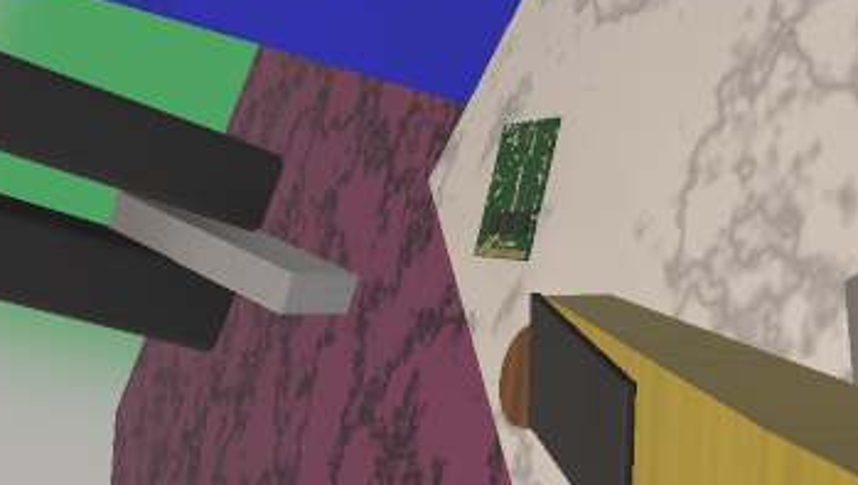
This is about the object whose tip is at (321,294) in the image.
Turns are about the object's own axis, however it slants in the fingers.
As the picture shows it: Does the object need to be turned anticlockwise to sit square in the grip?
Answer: No
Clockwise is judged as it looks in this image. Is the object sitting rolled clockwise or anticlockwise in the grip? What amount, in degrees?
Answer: Anticlockwise, 7 degrees
